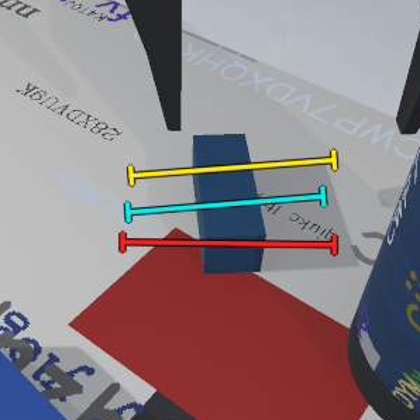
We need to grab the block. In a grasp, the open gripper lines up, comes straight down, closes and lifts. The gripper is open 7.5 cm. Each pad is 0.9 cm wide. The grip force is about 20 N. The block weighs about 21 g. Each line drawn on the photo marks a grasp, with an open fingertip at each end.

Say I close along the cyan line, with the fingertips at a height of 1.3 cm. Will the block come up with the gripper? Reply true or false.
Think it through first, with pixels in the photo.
Open fingertips: (128, 212) and (323, 196)
Way in: clear.
The fingers overlap it by 0.7 cm from their tips.
Width at the pads: 2.1 cm
Once gripped, the pads press on it head-on.
Weight: about 21 g
Center of mass: (225, 200), 0.5 cm horizontally from the middle of where it's gripped
The pads can hold that.
Answer: true
